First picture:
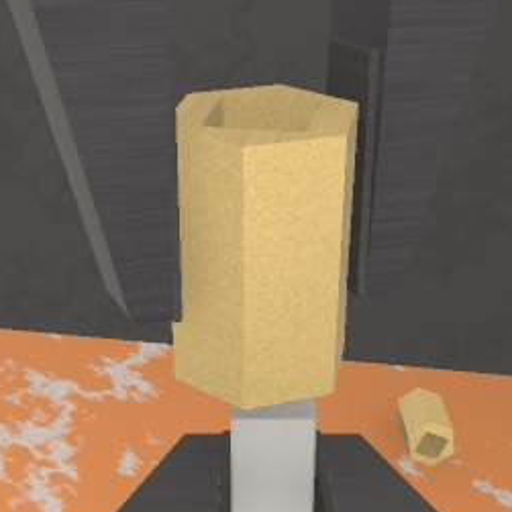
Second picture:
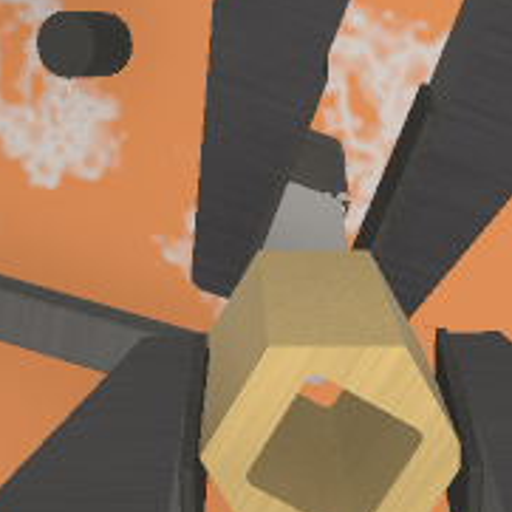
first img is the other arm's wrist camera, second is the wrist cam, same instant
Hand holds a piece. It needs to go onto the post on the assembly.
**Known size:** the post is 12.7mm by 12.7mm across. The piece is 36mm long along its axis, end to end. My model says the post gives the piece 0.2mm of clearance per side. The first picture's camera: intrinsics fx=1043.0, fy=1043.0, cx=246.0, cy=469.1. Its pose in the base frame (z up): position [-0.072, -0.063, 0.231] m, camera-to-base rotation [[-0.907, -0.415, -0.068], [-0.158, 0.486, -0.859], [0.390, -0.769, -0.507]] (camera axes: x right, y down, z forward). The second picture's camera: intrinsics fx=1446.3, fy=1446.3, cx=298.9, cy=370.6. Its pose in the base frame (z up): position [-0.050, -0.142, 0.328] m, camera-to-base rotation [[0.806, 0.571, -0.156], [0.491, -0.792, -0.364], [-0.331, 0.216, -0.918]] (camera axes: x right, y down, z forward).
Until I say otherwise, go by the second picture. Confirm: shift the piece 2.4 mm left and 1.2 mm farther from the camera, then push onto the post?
No. Swing the piece's tail end 2° left and 6° farther from the camera, pivoting on its leading end. Roll it 11° counterclockwise, as seen from its tail end. Then make that move, and guide it straight on.
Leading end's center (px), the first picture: [261, 364]
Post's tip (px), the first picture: [272, 400]
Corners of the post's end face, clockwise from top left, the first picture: [231, 382], [312, 382], [317, 419], [229, 419]
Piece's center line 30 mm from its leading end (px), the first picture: [262, 162]
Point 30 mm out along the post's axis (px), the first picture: [275, 202]
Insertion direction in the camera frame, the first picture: [0.00, 0.87, 0.49]
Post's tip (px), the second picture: [291, 328]
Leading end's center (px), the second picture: [311, 340]
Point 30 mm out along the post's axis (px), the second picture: [294, 440]
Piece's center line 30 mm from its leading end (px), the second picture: [329, 433]
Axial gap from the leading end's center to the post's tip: 6.7 mm
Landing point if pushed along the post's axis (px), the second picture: [310, 318]
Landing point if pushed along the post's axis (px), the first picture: [261, 406]
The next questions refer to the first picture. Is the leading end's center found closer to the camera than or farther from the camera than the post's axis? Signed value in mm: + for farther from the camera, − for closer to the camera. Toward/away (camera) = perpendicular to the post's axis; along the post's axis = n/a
-2.1
